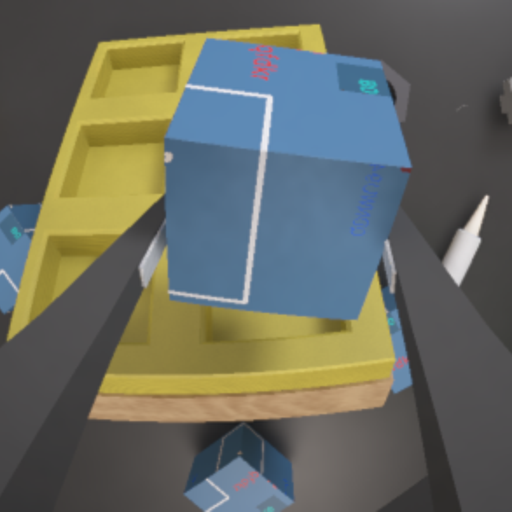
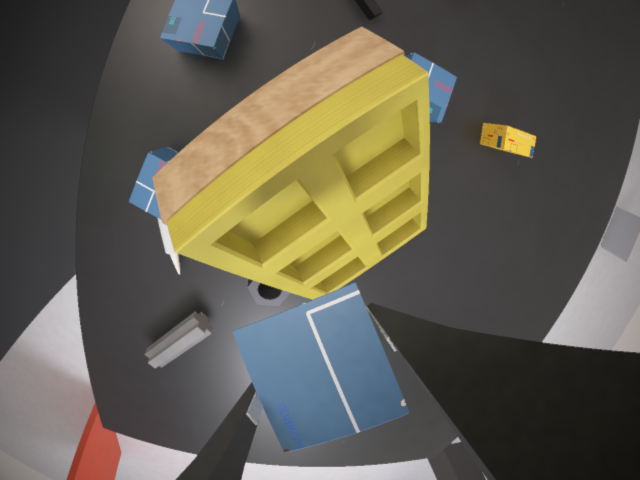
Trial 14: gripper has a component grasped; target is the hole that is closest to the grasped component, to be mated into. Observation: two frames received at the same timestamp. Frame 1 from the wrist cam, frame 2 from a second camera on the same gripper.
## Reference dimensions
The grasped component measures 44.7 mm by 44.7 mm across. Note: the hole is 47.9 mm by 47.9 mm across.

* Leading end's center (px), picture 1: [268, 246]
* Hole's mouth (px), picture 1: [271, 276]
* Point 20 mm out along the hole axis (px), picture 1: [267, 245]
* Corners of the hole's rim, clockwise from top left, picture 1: [206, 227], [328, 218], [347, 328], [204, 339]
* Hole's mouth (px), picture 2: [277, 230]
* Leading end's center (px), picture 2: [304, 307]
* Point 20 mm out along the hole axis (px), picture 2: [294, 261]
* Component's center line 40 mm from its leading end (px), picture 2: [342, 397]
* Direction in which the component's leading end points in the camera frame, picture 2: [-0.37, -0.89, 0.25]
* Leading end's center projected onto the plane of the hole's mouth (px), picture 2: [257, 219]
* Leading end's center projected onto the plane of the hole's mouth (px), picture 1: [278, 321]

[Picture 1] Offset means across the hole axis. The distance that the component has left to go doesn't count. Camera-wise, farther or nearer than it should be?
Nearer

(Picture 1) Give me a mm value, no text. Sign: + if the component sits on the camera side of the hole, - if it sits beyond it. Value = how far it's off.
19

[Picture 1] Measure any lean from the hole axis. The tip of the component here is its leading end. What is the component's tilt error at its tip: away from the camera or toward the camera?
The tip is off by 8° toward the camera.

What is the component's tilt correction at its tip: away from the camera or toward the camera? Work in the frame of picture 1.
The tip needs 8° away from the camera.

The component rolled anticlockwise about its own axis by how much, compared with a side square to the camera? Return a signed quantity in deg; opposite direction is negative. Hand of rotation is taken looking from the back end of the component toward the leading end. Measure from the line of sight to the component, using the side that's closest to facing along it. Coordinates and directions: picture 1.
+3

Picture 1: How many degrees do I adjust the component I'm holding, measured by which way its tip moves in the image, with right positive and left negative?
11°

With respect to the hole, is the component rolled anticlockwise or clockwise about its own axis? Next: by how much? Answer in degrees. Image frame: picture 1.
Clockwise, 6°

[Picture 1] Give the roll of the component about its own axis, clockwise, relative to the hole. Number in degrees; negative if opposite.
+6

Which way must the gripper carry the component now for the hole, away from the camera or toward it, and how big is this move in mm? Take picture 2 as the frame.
Away from the camera, 18 mm.

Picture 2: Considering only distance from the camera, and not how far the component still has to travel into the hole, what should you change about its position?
Move it farther from the camera
